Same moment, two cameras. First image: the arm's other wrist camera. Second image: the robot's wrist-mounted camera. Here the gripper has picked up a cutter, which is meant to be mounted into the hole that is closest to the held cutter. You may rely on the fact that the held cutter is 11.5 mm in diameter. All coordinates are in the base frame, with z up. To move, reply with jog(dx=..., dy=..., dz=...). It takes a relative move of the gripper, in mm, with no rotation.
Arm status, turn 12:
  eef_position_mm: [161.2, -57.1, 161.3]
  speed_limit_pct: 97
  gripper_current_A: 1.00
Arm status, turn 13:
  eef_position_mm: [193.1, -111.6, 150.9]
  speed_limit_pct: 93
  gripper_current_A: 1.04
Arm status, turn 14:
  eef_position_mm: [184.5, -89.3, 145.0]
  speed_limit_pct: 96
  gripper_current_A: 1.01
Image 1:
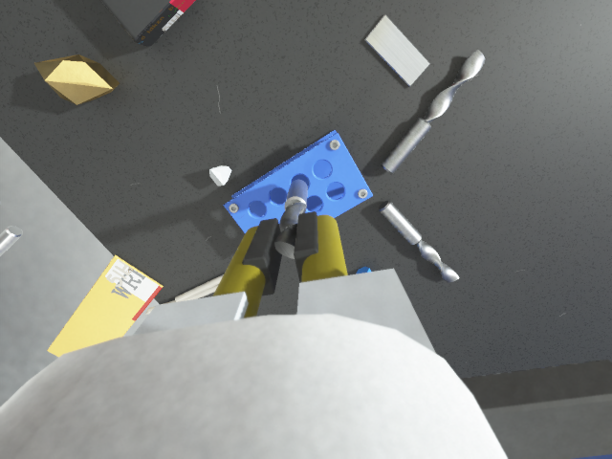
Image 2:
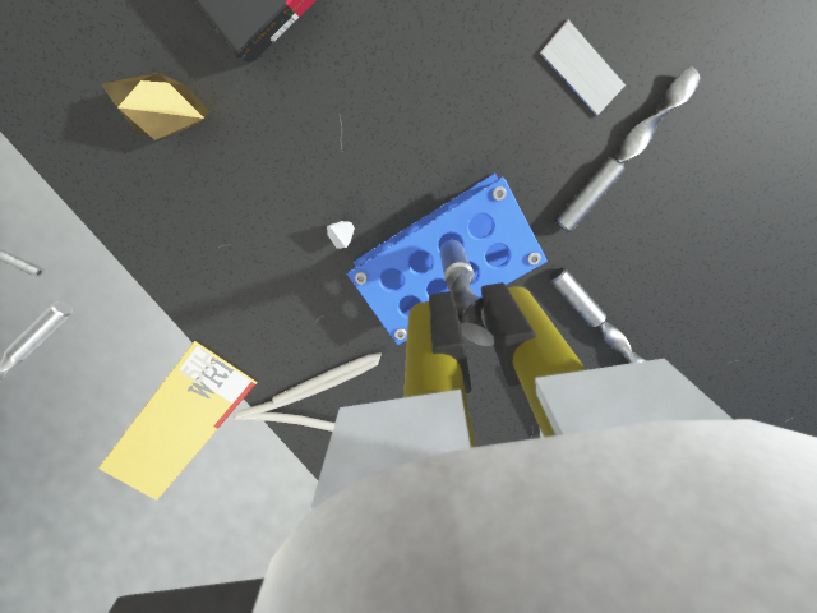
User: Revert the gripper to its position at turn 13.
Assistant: jog(dx=8.6, dy=-22.3, dz=5.9)
